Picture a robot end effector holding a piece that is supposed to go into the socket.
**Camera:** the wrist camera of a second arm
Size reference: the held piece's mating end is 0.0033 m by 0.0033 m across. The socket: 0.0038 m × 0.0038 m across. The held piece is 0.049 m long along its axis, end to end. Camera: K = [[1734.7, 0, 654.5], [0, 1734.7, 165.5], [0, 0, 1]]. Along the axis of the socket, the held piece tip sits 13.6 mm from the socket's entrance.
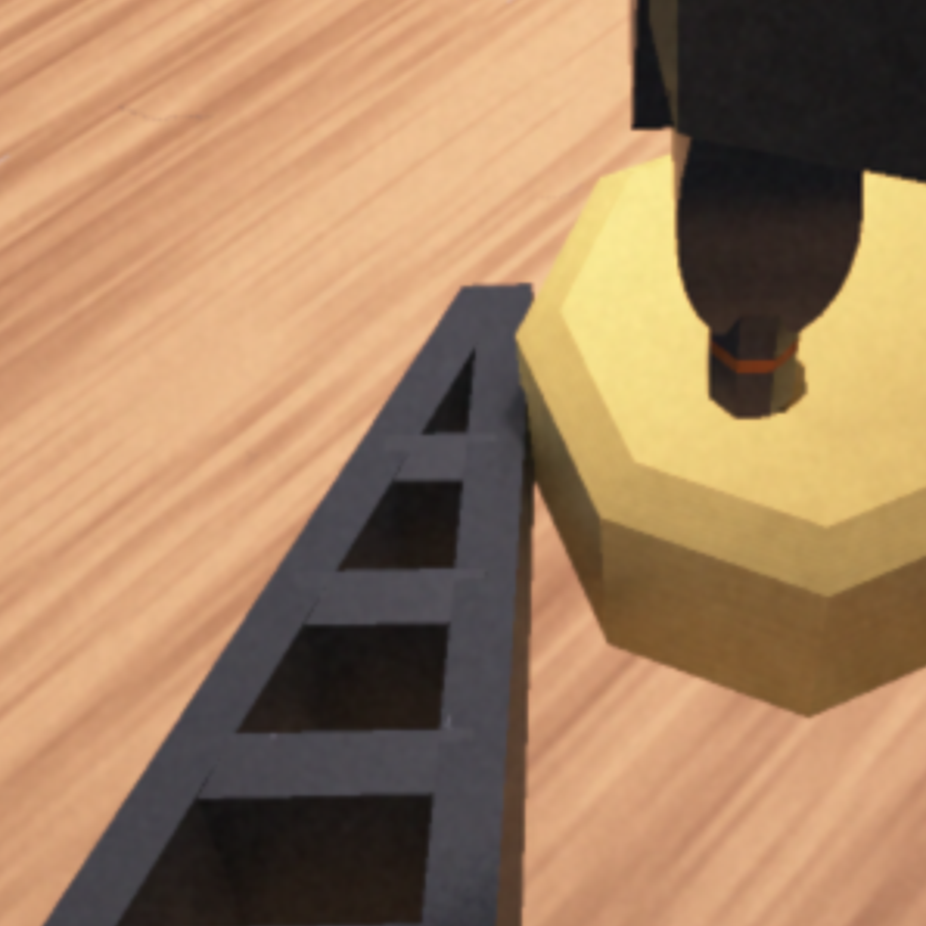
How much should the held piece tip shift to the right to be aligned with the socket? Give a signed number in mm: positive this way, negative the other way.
0.7
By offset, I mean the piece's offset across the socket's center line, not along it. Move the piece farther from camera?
Yes
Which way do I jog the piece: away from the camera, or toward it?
away
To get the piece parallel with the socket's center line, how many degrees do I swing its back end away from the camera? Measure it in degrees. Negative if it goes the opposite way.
0
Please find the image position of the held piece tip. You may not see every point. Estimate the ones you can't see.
[749, 384]
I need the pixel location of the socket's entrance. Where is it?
[766, 379]
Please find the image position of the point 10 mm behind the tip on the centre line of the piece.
[760, 224]
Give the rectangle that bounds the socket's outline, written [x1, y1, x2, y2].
[726, 346, 806, 413]
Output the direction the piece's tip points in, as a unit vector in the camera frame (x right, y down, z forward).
[0.00, 0.65, 0.76]
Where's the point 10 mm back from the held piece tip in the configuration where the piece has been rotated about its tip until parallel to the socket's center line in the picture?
[760, 226]
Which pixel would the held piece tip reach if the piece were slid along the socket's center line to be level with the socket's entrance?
[737, 550]
